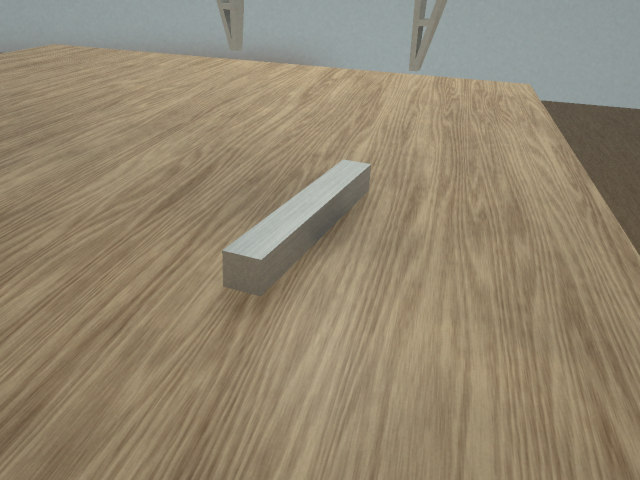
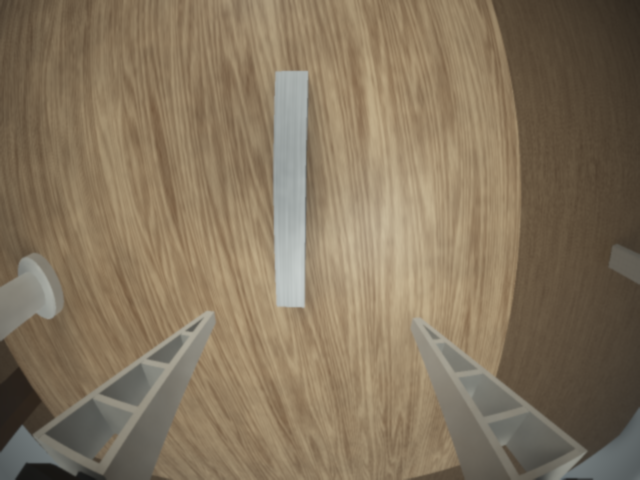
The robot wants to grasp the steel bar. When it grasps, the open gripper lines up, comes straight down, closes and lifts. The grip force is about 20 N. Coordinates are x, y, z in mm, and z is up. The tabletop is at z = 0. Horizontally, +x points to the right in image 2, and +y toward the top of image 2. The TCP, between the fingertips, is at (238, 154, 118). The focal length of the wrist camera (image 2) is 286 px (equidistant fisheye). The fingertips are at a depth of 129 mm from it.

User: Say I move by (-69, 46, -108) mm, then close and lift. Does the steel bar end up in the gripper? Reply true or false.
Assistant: false
